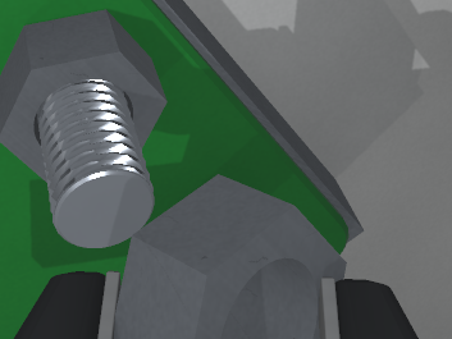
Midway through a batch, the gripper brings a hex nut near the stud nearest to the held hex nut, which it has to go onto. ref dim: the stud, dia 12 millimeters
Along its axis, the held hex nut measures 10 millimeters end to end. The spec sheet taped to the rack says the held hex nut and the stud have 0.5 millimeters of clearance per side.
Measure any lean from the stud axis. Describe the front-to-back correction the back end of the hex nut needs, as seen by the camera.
Leaning away from the camera

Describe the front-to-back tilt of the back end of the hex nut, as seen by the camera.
Leaning toward the camera

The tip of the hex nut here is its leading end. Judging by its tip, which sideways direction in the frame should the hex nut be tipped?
Right

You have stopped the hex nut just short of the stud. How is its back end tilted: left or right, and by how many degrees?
Right, 31°

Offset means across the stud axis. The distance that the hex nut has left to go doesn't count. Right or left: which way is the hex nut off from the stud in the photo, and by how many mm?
Right, 7 mm

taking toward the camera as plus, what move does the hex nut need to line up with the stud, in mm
-4 mm

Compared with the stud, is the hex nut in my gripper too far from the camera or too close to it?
It's too close to the camera.
